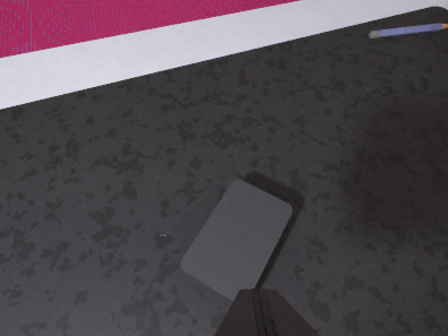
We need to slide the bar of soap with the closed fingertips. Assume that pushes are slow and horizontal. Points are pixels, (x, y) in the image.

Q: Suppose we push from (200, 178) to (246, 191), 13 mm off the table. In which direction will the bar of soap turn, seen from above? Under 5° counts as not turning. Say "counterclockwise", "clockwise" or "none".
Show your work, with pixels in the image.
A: In the image, it goes mostly right.
The center of mass is at (239, 240).
The push's line passes above the center of mass.
Pushing right, above the center of mass, turns it clockwise.
Answer: clockwise
